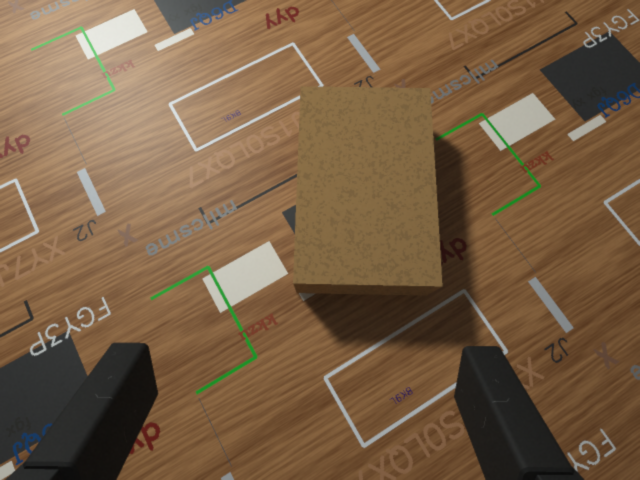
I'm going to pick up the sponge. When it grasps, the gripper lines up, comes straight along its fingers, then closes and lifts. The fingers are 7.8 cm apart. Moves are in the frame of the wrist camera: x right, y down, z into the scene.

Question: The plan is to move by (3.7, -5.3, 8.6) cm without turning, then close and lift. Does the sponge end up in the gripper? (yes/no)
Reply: no
